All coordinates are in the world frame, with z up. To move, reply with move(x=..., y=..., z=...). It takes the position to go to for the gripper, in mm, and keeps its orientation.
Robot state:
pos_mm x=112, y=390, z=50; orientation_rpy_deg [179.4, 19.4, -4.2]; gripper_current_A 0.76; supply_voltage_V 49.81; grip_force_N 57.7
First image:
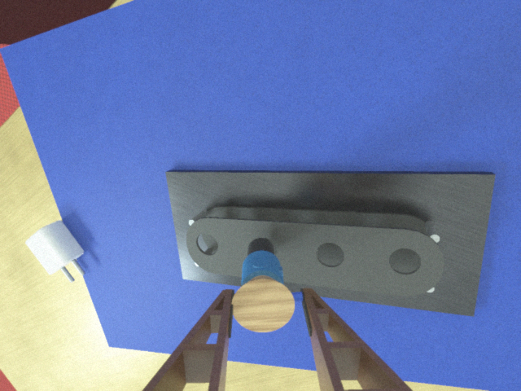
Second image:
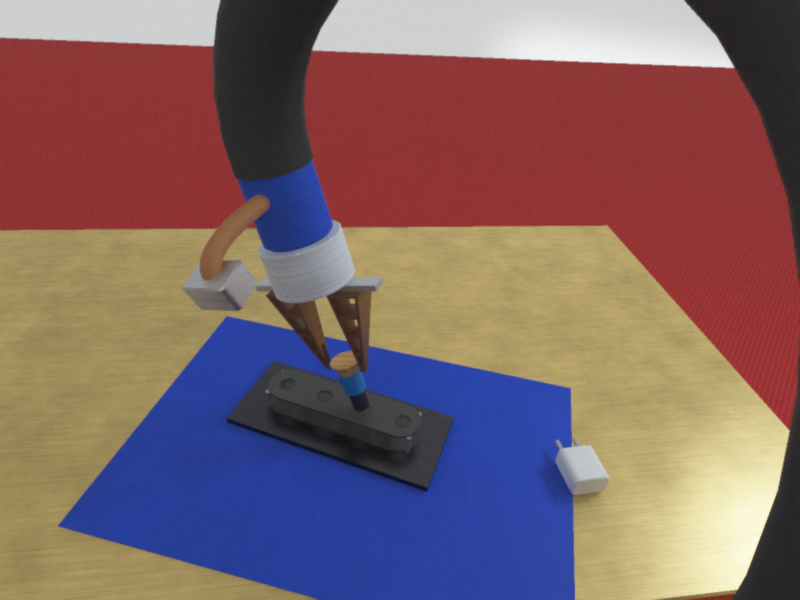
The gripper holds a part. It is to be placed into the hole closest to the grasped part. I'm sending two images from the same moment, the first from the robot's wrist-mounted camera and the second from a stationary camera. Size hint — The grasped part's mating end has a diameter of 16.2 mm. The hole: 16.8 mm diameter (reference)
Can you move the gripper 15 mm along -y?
move(x=112, y=375, z=50)

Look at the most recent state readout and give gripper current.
0.76 A
